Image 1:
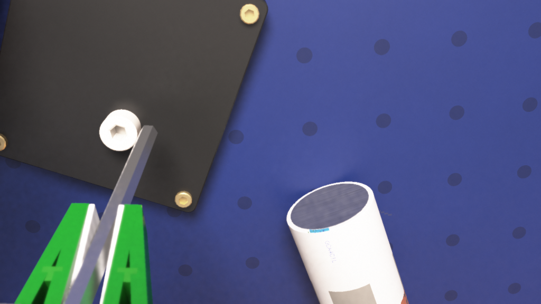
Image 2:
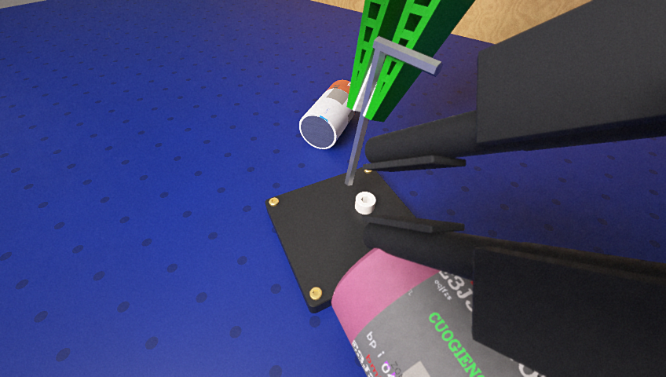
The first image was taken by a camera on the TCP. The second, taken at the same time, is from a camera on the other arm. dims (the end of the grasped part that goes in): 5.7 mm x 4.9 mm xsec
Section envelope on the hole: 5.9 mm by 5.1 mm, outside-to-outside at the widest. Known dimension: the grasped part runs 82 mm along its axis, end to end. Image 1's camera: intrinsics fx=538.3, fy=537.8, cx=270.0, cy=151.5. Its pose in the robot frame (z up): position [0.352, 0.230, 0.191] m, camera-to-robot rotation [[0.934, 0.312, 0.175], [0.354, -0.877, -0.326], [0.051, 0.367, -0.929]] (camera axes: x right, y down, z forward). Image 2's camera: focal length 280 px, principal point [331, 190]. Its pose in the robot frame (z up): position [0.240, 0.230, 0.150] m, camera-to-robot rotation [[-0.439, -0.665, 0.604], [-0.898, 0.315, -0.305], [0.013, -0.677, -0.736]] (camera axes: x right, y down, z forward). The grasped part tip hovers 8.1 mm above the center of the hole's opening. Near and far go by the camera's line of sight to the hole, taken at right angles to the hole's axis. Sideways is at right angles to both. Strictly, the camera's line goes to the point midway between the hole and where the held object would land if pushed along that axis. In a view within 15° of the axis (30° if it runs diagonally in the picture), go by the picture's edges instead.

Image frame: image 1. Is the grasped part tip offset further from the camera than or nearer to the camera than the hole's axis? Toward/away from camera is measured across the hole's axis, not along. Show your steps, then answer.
Image 1: tip at [149, 131], hole at [118, 134]
Image 2: tip at [348, 183], hole at [365, 198]
Let g be the gap along the axis, d the offset away from image 1's camera, and s the offset to the right in image 1
s ≈ 8.3 mm
In image 1 it looks -5.6 mm out along the axis: 0.39 g + 0.92 d - 0.05 s = -5.6
In image 2 it looks 7.8 mm out along the axis: 0.66 g + 0.34 d + 0.67 s = 7.8
Solving: g = 8.1 mm, d = -9.1 mm
=> nearer

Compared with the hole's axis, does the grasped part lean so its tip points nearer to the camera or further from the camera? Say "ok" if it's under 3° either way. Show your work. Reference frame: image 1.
If it were straight, the grasped part would be seen about 22° from end-on
It's seen about 29° from end-on
Its back end leans 29 - 22 = 7° further from the camera, so its tip points nearer to the camera
=> nearer

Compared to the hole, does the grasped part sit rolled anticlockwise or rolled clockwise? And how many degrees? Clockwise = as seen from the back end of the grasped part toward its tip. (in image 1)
18° anticlockwise
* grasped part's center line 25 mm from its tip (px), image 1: [132, 172]
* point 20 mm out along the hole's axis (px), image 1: [104, 156]
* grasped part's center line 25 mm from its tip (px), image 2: [356, 150]
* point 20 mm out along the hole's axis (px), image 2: [369, 176]
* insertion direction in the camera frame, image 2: [-0.01, 0.68, 0.74]
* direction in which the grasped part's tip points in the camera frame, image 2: [-0.13, 0.72, 0.68]
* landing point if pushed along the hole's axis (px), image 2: [347, 192]
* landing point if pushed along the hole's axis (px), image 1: [152, 123]

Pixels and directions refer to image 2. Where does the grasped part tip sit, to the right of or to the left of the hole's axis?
left
